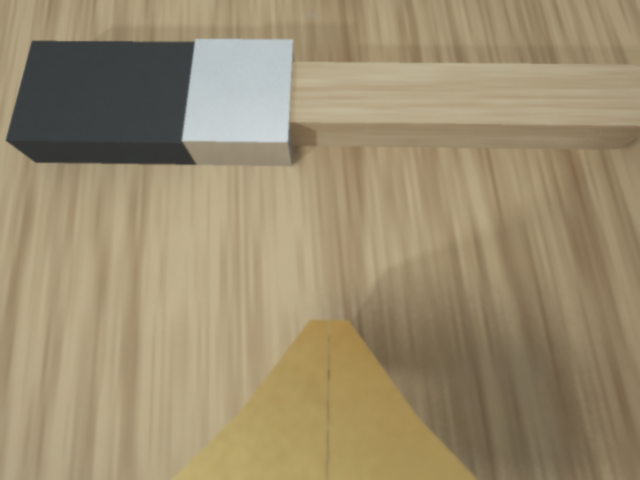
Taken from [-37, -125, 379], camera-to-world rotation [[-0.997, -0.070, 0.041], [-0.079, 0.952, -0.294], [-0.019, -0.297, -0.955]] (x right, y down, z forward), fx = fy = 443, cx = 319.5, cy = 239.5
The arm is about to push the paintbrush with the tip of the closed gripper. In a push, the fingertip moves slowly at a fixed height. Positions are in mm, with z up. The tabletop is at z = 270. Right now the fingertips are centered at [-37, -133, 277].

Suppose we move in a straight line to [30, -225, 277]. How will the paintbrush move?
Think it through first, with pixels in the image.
The push goes from [329, 344] to [125, 1].
In the image, it goes mostly up.
The center of mass is at [300, 104].
The push's line passes left of the center of mass.
Pushing up, left of the center of mass, turns it clockwise.
Answer: It slides, and turns clockwise by about 30° (seen from above).

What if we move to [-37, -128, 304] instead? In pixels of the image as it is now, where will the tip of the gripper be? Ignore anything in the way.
[327, 361]

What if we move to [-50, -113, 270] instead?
[381, 438]
